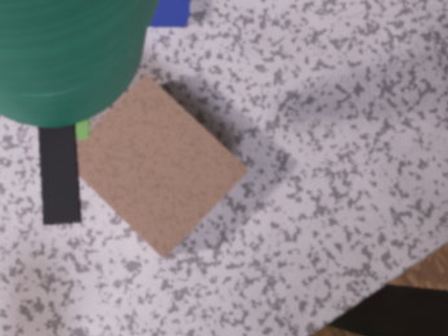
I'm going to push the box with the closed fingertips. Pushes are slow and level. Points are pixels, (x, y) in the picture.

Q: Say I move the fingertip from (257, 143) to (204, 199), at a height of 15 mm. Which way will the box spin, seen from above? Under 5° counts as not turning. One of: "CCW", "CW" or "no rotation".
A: CW
